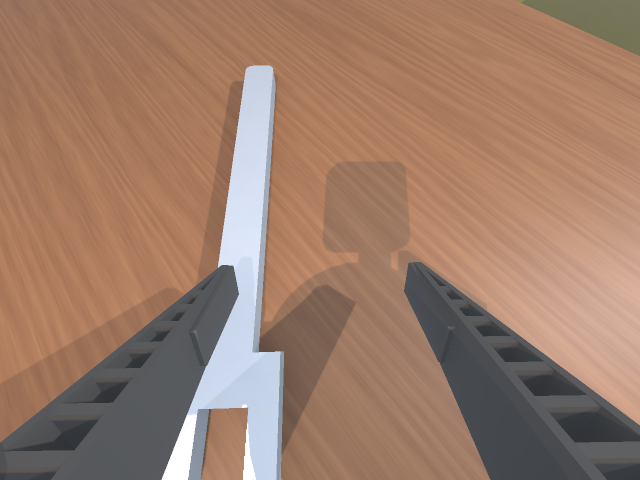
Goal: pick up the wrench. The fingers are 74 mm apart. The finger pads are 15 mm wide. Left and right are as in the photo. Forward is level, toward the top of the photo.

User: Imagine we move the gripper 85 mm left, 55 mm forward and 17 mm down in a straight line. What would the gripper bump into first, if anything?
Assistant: The wrench
